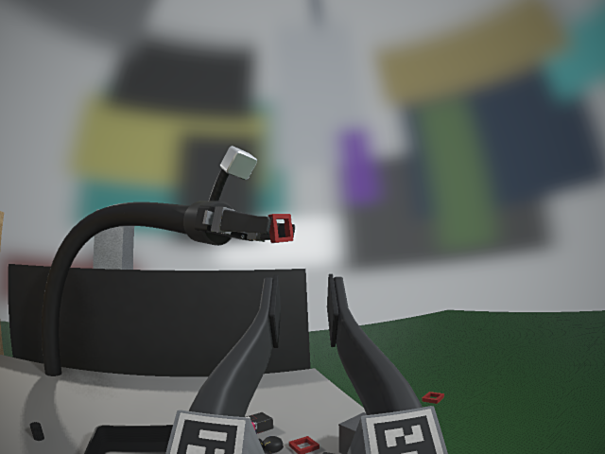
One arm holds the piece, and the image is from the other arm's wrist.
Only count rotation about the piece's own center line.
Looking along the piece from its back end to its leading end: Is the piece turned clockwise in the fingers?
Yes
